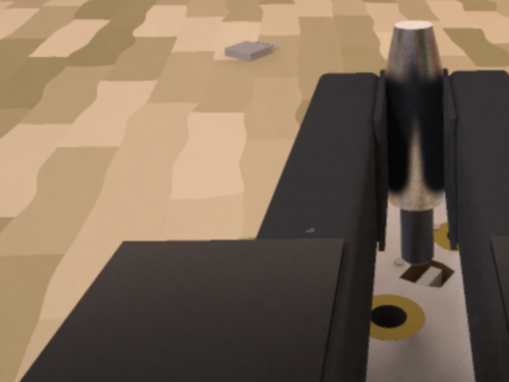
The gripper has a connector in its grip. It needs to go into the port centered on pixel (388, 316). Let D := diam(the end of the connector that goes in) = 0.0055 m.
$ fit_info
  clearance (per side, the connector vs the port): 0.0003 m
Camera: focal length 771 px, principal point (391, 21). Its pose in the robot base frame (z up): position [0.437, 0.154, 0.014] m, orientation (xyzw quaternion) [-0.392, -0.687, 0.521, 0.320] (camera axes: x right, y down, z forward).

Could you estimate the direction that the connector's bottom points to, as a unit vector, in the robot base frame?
[0.01, 0.07, -1.00]
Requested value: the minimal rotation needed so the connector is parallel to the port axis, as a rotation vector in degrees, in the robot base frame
[-4, 0, 0]
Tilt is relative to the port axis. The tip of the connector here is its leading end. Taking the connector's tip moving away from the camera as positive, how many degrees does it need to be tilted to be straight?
2°
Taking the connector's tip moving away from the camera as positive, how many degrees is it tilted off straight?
-2°
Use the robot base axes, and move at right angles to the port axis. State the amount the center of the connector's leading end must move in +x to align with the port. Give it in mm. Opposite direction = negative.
7
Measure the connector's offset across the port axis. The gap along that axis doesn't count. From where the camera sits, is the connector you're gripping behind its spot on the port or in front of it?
Behind
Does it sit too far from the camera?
Yes.
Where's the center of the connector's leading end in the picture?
(417, 259)
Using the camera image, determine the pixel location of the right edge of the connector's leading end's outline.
(429, 259)
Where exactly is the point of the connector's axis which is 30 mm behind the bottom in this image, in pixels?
(414, 85)
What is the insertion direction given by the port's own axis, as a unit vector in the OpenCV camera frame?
[-0.03, 0.97, 0.25]
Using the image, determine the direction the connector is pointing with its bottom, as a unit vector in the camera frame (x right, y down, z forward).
[0.02, 0.98, 0.21]
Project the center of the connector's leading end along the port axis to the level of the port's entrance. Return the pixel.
(416, 295)
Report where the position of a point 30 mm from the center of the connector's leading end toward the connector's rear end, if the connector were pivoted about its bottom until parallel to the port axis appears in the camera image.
(425, 88)
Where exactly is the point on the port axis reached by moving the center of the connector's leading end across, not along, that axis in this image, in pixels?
(389, 279)
